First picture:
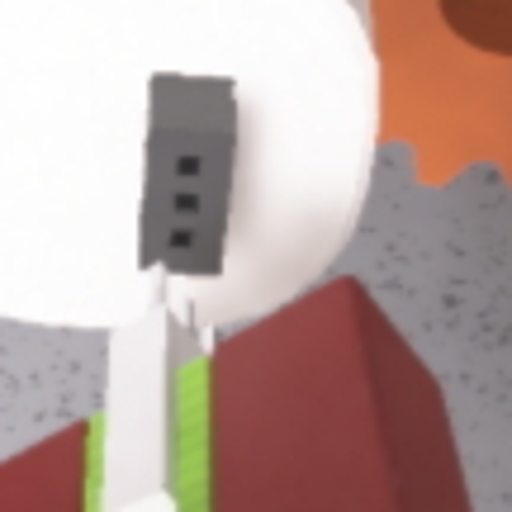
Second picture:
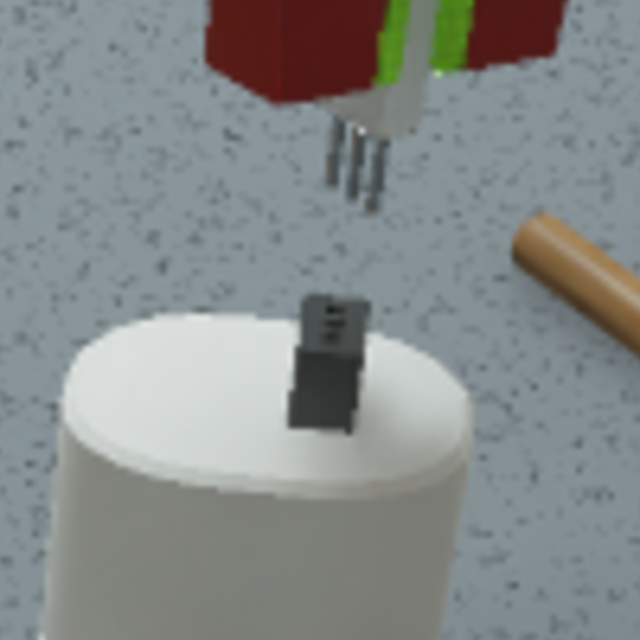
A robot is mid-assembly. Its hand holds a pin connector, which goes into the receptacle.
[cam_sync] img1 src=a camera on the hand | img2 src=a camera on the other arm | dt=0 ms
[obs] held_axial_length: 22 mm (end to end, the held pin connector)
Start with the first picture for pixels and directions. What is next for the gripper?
Twist the pin connector 39° clockwise, as seen from its tail end. Then slide it straight in.
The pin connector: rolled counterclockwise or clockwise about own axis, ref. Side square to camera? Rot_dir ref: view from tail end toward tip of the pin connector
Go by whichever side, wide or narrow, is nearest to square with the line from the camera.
Counterclockwise
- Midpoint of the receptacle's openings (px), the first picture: (185, 204)
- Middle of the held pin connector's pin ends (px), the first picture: (185, 301)
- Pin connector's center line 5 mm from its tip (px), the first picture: (184, 354)
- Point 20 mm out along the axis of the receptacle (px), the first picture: (184, 414)
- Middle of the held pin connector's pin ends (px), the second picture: (351, 200)
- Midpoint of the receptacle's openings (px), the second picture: (334, 324)
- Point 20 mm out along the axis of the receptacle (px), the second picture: (369, 66)
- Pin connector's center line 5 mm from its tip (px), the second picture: (360, 135)
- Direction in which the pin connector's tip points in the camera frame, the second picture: [-0.03, 0.81, 0.58]
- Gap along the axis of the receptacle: 9.8 mm
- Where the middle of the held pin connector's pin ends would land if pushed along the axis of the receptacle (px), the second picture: (333, 324)
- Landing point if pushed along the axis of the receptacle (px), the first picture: (185, 203)
